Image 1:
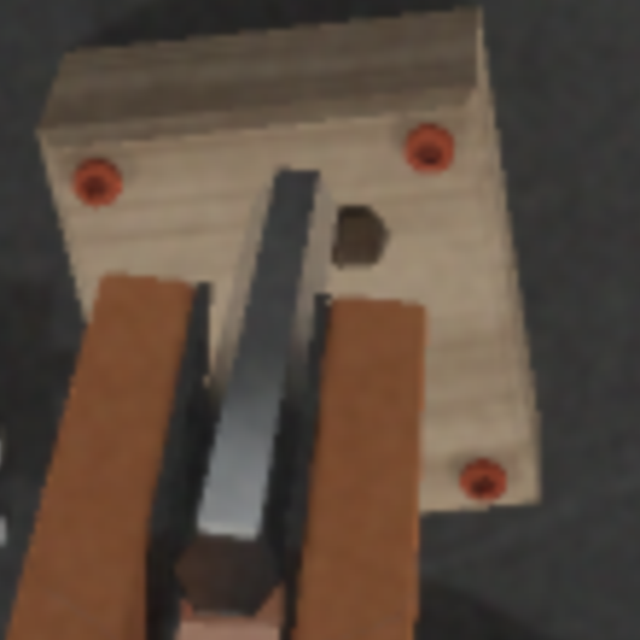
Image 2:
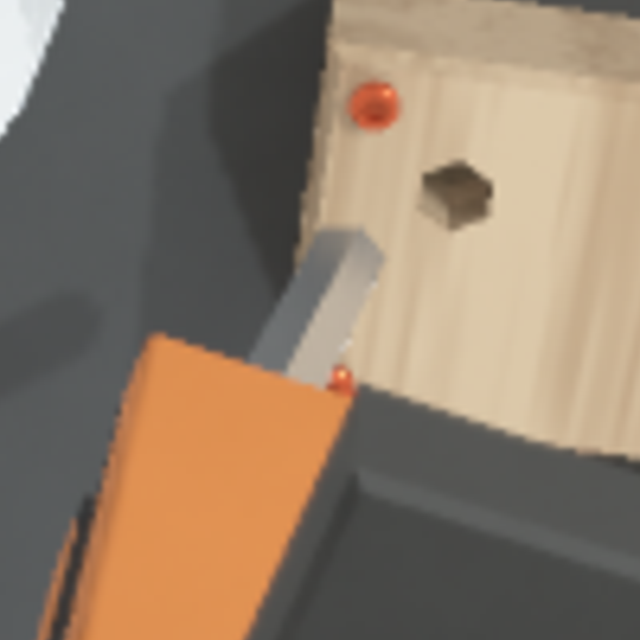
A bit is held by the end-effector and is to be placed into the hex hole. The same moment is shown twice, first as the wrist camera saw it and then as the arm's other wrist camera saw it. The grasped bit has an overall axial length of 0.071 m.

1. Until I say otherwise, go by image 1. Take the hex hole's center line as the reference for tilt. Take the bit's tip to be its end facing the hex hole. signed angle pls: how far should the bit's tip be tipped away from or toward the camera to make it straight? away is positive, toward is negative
-11°
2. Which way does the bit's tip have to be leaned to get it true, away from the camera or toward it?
Toward
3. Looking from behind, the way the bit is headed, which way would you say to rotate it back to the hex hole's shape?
Counterclockwise.
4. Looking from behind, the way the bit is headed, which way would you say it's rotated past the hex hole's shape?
Clockwise.
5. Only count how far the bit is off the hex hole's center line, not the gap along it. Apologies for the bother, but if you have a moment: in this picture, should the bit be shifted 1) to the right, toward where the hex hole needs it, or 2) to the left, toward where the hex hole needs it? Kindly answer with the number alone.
1
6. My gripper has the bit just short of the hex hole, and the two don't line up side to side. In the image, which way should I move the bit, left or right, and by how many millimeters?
Right, 6 mm
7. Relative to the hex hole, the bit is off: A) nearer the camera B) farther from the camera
A
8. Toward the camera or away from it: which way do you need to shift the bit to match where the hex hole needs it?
Away
